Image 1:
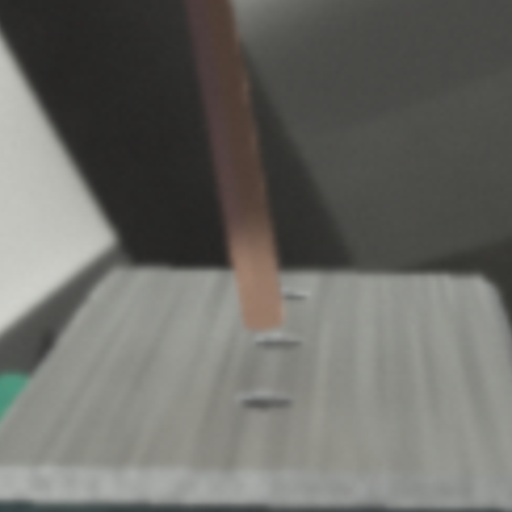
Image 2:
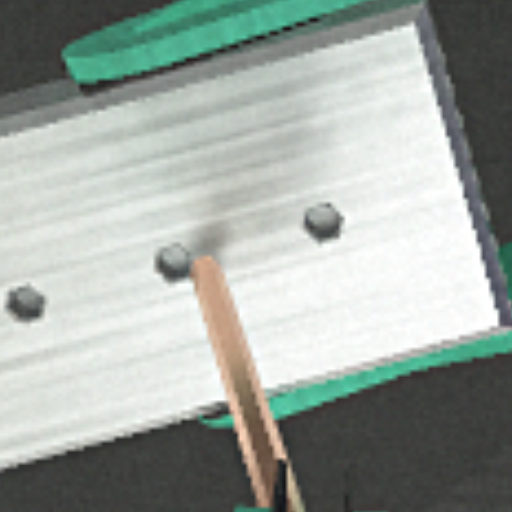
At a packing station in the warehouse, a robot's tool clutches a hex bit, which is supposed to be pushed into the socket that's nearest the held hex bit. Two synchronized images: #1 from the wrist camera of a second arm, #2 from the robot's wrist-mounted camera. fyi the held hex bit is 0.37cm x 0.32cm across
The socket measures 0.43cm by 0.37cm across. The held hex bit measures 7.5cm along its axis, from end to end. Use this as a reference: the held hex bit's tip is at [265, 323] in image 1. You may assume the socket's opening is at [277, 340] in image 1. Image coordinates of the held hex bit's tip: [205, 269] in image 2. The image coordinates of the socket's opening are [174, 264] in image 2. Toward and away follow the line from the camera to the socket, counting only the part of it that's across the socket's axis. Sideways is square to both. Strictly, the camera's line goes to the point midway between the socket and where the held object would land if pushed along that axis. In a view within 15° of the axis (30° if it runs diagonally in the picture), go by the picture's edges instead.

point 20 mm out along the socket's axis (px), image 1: [279, 103]
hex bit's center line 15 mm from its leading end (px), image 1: [235, 149]
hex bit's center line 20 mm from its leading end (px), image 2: [230, 346]
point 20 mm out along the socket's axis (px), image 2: [153, 325]
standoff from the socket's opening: 2 mm
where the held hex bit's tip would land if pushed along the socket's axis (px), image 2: [207, 262]
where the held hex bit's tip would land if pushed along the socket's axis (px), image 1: [265, 351]
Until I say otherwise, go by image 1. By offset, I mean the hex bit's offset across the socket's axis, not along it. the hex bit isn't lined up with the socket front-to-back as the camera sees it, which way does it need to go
back, away from the camera
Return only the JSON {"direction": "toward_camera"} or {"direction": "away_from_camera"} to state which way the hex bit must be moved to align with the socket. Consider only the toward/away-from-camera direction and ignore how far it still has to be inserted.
{"direction": "away_from_camera"}
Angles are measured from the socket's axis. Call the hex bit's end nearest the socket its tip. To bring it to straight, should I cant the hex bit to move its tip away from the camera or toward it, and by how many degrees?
Tip toward the camera, 10°
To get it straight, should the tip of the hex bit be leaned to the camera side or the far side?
Lean it 10° to the camera side.
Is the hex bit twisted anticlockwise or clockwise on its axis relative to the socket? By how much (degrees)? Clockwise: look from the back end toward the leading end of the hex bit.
Unclear from this view: probably between 20° clockwise and 13° anticlockwise. I'd look again from closer, or from another side.
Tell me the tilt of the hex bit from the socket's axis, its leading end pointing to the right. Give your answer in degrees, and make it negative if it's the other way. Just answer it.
9
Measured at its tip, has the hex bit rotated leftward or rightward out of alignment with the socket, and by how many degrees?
Rightward, 9°
